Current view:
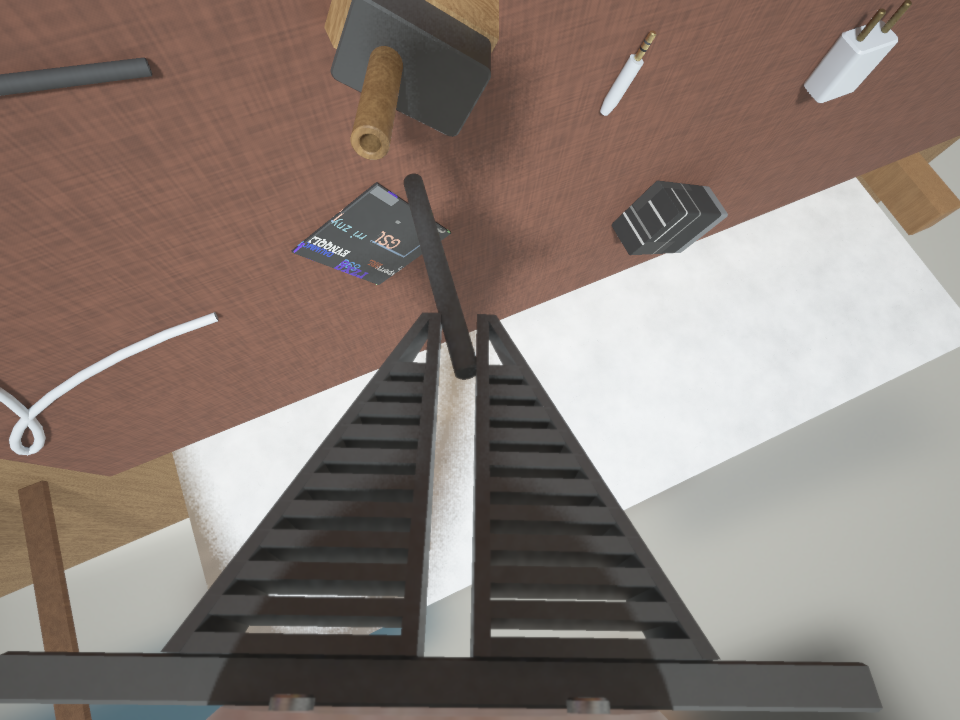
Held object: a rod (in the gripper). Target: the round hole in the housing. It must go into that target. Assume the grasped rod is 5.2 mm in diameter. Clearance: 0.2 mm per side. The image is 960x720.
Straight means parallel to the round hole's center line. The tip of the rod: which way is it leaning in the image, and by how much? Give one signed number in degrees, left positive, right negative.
14°
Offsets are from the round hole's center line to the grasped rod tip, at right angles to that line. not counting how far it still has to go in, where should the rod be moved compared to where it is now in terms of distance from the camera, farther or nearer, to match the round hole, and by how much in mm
nearer, 2 mm
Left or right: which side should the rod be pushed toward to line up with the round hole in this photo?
left
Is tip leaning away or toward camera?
away
